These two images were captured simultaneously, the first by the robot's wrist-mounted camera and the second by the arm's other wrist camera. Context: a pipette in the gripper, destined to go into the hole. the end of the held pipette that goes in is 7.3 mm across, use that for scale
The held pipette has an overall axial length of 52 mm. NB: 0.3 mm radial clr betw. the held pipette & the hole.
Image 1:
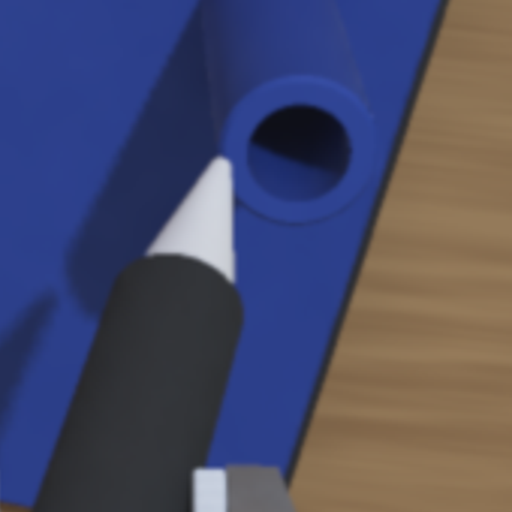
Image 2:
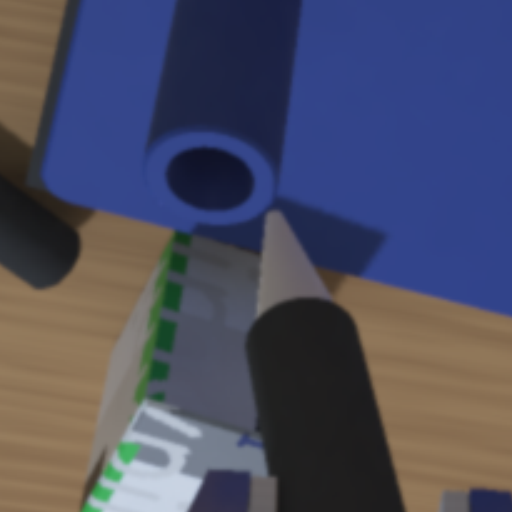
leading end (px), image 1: (221, 166)
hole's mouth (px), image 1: (299, 153)
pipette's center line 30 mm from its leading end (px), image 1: (137, 434)
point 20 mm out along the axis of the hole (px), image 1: (324, 269)
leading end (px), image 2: (274, 217)
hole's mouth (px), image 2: (210, 179)
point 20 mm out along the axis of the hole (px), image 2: (181, 354)
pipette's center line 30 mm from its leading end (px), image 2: (326, 452)
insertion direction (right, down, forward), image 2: [0.03, -0.77, 0.63]
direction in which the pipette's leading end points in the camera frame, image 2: [-0.19, -0.64, 0.74]
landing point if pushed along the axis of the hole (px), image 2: (278, 189)
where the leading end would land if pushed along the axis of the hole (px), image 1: (218, 148)

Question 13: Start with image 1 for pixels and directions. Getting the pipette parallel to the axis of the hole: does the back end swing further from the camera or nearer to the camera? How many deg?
nearer, 9 degrees

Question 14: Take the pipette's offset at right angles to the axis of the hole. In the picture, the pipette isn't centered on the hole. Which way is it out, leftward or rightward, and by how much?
Leftward, 5.8 mm

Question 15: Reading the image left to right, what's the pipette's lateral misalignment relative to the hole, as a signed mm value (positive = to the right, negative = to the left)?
-5.8 mm

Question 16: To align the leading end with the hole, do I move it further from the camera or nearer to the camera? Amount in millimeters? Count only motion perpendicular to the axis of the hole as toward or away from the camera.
further, 1.5 mm

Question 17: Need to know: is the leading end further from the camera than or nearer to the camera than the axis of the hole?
nearer

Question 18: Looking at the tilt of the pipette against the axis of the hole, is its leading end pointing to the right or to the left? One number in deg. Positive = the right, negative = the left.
14

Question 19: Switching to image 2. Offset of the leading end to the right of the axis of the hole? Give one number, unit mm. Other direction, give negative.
6.0

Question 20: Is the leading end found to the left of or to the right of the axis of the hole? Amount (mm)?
right, 6.0 mm

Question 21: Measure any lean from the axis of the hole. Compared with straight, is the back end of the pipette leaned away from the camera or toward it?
Toward the camera

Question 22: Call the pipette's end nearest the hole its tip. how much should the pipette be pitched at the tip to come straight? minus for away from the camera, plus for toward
+12°
